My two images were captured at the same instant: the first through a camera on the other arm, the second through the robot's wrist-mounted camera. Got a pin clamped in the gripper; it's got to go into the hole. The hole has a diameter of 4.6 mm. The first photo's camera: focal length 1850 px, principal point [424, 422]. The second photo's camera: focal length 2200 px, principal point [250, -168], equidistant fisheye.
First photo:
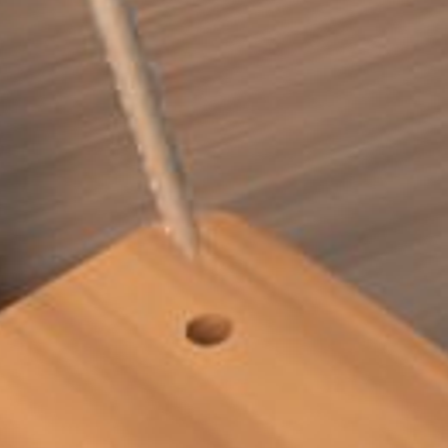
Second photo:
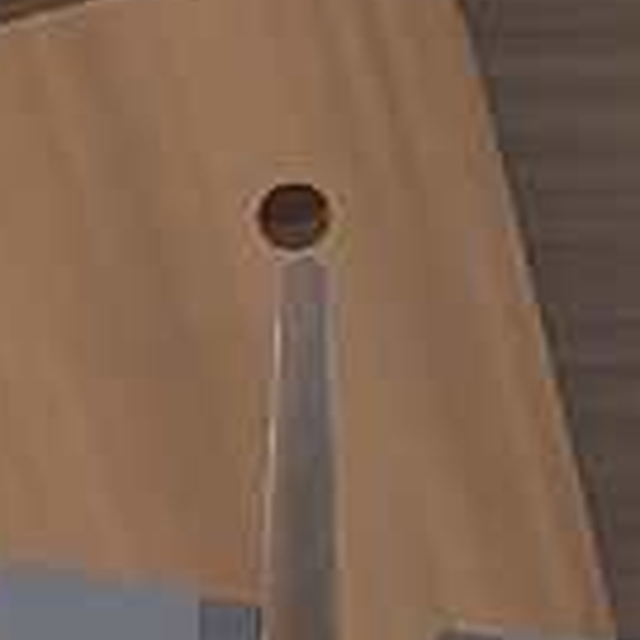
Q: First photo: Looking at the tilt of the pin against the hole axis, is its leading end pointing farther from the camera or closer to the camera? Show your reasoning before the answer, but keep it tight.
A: If it were straight, the pin would be seen about 50° from end-on
It's seen about 52° from end-on
Its back end leans 52 - 50 = 2° farther from the camera, so its leading end points closer to the camera
Answer: closer
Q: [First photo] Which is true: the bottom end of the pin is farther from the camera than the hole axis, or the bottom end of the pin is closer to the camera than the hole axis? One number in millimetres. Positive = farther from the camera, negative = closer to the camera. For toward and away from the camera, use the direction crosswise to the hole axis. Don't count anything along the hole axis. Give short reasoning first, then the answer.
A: The first photo: leading end at [195, 263], hole at [209, 329]
The second photo: leading end at [305, 258], hole at [294, 216]
Let g be the gap along the axis, d the offset away from the first photo's camera, and s the offset to the right in the first photo
s ≈ -0.1 mm
In the first photo it looks 6.2 mm out along the axis: 0.75 g + 0.67 d = 6.2
In the second photo it looks 2.5 mm out along the axis: 0.39 g - 0.83 d + 0.4 s = 2.5
Solving: g = 7.7 mm, d = 0.6 mm
Answer: 0.6
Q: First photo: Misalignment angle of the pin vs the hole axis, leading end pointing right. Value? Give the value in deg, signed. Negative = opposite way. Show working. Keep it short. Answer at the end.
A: Leading end at [195, 263]
20 mm back along its center line: [136, 85]
If it were straight, that would be at [158, 83]
The difference has a component of 22.3 px left
At about 11.93 px/mm, that's 22.3 / 11.93 = 1.9 mm
Its back end leans asin(1.9 / 20) = 5° that way, so its leading end points right
Answer: 5
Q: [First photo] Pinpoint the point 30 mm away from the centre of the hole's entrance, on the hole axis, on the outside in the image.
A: [155, 65]
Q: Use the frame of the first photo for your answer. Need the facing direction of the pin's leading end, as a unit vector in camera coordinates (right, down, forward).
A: [0.16, 0.69, 0.70]
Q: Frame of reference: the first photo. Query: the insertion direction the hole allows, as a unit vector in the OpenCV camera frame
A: [0.06, 0.70, 0.71]
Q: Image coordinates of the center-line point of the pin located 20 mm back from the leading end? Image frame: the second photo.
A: [303, 399]
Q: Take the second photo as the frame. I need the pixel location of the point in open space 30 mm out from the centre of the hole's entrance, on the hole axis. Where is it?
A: [338, 449]
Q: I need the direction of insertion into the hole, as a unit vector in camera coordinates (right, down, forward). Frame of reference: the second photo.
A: [-0.05, -0.22, 0.97]
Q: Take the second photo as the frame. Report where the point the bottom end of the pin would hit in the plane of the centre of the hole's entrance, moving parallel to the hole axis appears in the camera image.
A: [295, 208]
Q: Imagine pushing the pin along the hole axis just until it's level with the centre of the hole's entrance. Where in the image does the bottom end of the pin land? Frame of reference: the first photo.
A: [207, 325]
